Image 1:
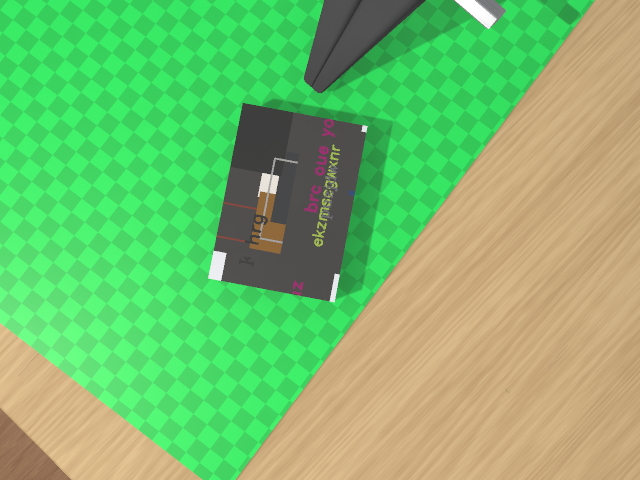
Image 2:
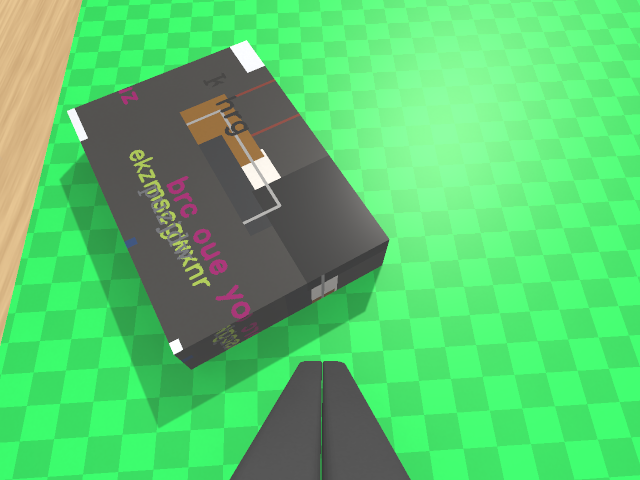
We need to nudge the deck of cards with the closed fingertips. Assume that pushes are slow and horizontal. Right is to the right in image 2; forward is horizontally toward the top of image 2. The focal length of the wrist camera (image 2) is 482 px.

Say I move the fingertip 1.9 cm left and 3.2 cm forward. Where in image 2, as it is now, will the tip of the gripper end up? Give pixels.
[258, 258]

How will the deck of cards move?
It slides along with almost no turn.

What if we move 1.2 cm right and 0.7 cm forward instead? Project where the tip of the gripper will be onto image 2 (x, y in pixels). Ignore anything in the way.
[366, 340]
